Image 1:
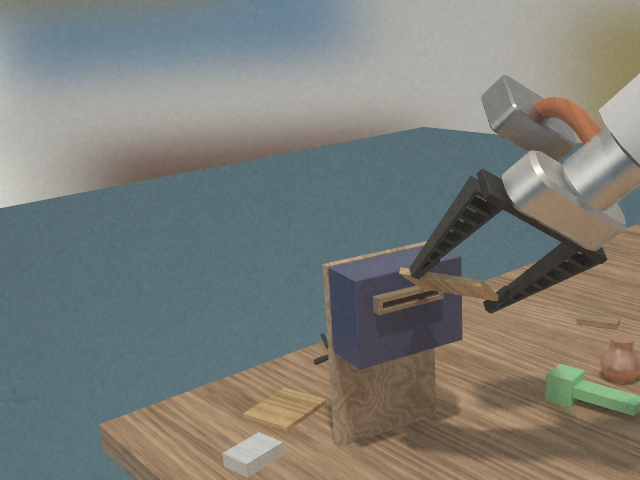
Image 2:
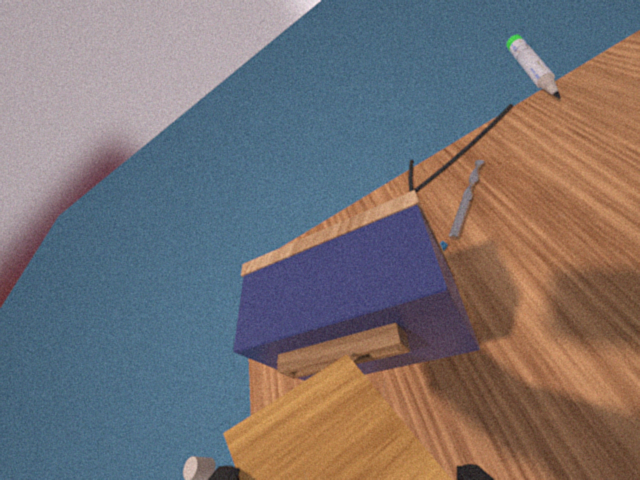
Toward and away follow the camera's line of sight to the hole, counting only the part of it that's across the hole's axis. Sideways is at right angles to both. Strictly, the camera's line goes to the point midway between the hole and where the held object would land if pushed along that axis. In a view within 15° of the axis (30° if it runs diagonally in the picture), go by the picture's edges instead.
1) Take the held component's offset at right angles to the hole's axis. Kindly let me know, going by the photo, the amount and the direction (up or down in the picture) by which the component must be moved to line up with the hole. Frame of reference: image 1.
Down, 13.6 mm
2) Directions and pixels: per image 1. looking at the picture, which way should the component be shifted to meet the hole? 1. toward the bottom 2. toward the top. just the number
1
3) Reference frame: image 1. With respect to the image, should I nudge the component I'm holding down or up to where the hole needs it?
down
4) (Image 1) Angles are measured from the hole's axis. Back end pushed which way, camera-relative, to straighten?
Toward the camera.
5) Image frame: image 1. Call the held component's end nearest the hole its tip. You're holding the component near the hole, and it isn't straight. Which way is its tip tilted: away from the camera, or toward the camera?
toward
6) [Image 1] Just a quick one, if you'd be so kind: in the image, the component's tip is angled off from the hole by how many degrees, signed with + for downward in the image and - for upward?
+15°
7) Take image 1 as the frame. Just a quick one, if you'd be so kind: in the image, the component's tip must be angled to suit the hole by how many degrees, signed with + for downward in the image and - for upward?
-15°
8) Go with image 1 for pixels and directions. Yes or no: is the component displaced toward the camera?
Yes
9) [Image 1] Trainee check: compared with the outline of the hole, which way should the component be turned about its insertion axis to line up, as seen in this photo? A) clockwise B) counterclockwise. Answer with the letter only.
B
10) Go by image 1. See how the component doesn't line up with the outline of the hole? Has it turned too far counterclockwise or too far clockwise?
clockwise
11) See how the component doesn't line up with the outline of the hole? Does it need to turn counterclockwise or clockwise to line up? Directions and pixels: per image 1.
counterclockwise
